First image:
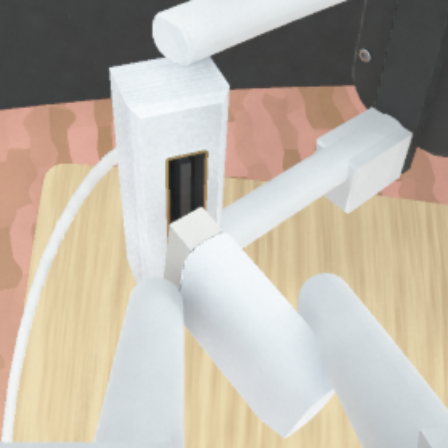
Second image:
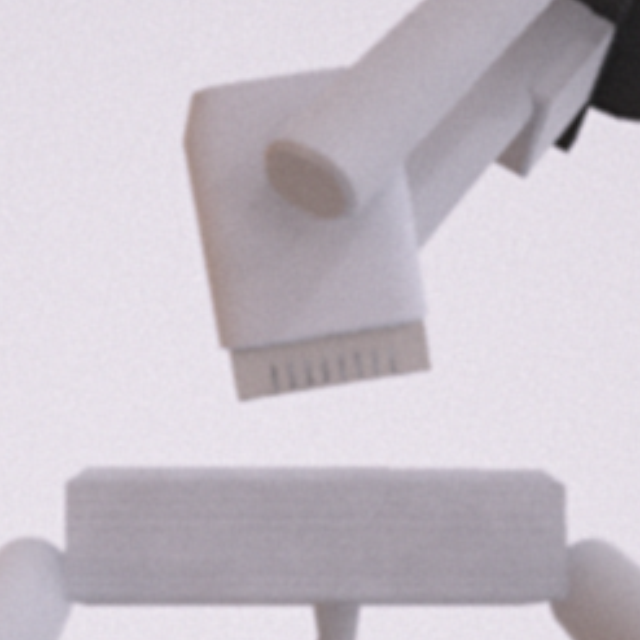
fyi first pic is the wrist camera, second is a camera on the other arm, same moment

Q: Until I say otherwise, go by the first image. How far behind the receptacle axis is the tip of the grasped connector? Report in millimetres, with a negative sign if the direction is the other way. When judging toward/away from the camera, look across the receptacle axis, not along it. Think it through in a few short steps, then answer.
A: The first image: tip at (179, 251), receptacle at (186, 201)
The second image: tip at (332, 383), receptacle at (335, 476)
Let g be the gap along the axis, d the offset away from the first image's camera, and s the offset to the right in the first image
s ≈ -5.6 mm
In the first image it looks 8.5 mm out along the axis: 0.74 g + 0.67 d + 0.02 s = 8.5
In the second image it looks -0.2 mm across the axis (right is positive): -0.93 d + 0.38 s = -0.2
Solving: g = 13.5 mm, d = -2.1 mm
Answer: -2.1

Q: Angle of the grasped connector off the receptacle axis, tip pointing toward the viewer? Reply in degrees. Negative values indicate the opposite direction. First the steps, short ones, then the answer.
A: If it were straight, the grasped connector would be seen about 51° from end-on
It's seen about 67° from end-on
Its back end leans 67 - 51 = 16° away from the viewer, so its tip points toward the viewer
Answer: 16

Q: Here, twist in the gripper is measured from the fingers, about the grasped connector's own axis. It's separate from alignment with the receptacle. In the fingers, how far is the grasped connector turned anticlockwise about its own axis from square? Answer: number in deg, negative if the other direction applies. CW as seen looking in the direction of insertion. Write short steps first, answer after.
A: Across its tip, its midline runs from (164, 260) to (194, 243)
Square in the fingers, that would run from (164, 261) to (194, 241)
So it's rolled about 7° clockwise
Answer: -7

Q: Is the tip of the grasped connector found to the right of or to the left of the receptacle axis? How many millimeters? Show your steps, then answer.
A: Tip at (179, 251), receptacle at (186, 201)
Gap along the axis ≈ 13.6 mm
Pushed straight in, it lands at (160, 206)
Its miss has a component of 25.9 px to the left
Scale that way ≈ 4.64 px/mm
Offset = 25.9 / 4.64 = 5.6 mm
Answer: 5.6 mm left

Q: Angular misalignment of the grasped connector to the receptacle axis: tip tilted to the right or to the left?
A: Left

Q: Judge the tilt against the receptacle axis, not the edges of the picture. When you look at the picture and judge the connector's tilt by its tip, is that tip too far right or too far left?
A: The tip is too far left.
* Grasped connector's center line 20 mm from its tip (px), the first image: (241, 325)
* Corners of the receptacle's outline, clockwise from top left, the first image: (168, 160), (205, 152), (202, 238), (170, 245)
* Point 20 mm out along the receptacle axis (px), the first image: (218, 269)
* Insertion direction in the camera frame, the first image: [-0.31, -0.76, 0.58]
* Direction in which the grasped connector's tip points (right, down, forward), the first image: [-0.59, -0.73, 0.34]
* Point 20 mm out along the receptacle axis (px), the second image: (333, 324)
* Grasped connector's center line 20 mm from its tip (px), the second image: (308, 236)
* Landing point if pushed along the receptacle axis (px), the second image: (334, 483)

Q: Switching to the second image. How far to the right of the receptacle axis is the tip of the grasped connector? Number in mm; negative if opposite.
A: -0.2
